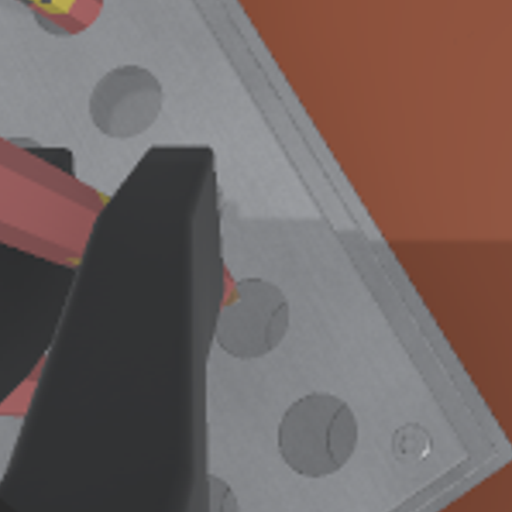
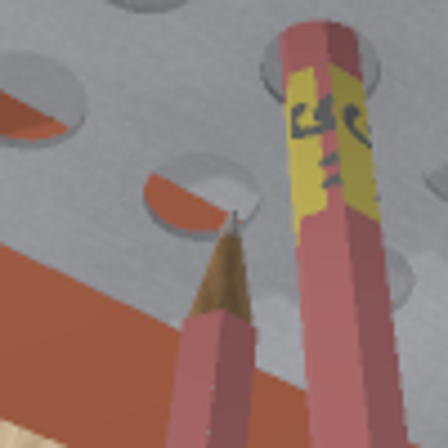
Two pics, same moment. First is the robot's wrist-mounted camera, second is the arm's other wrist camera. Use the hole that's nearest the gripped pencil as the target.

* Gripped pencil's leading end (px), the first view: (237, 299)
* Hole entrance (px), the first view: (250, 318)
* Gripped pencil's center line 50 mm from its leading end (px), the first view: (131, 251)
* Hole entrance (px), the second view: (202, 197)
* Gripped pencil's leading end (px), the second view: (233, 212)
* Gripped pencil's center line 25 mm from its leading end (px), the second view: (212, 396)
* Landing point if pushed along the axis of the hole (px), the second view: (233, 211)
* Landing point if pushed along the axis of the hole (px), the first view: (237, 299)

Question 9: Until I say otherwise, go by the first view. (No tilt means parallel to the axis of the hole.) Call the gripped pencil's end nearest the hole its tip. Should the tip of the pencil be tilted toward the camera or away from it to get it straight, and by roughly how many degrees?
Toward the camera, 6°

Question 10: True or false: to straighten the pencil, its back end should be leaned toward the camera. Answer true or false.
false

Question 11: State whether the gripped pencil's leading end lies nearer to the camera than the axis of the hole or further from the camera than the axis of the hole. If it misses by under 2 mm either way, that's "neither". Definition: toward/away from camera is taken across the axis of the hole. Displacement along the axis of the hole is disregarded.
Further

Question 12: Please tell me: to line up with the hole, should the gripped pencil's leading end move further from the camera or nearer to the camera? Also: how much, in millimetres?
Nearer, 2.6 mm

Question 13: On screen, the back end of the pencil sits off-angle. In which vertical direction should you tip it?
Down
